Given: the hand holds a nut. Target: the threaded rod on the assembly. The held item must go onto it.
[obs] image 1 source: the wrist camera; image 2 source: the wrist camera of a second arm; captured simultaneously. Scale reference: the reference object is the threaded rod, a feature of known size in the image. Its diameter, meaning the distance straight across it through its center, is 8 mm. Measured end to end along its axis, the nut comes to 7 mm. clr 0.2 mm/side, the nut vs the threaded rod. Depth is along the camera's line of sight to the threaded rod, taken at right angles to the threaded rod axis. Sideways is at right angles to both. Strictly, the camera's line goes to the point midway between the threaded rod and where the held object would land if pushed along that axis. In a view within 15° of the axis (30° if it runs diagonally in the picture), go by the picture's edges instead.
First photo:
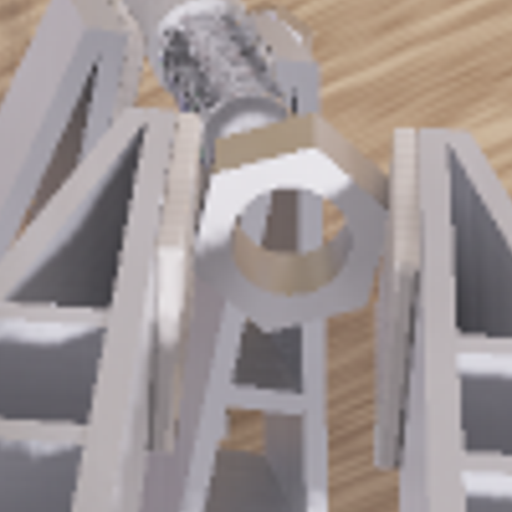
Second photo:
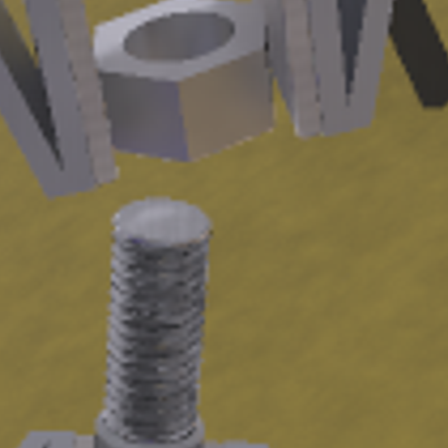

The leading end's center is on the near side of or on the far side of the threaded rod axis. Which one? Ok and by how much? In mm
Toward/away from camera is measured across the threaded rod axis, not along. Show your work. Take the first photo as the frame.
The first photo: leading end at [290, 201], threaded rod at [248, 140]
The second photo: leading end at [191, 118], threaded rod at [162, 219]
Let g be the gap along the axis, d the offset away from the first photo's camera, and s the offset to the right in the first photo
s ≈ 0.8 mm
In the first photo it looks 5.4 mm out along the axis: 0.42 g + 0.91 d = 5.4
In the second photo it looks 7.7 mm out along the axis: 0.89 g - 0.36 d + 0.27 s = 7.7
Solving: g = 9.1 mm, d = 1.7 mm
=> far side, 1.7 mm
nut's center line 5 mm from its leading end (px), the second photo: [182, 58]
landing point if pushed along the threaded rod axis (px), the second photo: [183, 225]
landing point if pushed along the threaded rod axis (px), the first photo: [267, 154]
